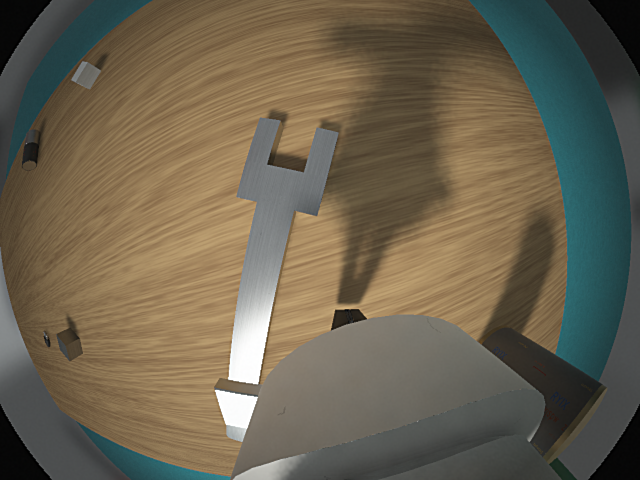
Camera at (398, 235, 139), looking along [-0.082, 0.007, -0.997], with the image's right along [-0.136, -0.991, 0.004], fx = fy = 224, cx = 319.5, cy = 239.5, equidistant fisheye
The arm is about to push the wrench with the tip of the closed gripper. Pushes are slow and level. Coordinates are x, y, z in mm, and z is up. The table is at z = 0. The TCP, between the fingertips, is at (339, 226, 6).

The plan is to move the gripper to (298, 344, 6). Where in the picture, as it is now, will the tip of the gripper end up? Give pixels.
(202, 367)

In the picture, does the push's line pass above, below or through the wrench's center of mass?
Below it

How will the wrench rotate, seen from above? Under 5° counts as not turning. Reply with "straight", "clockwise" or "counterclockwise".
clockwise
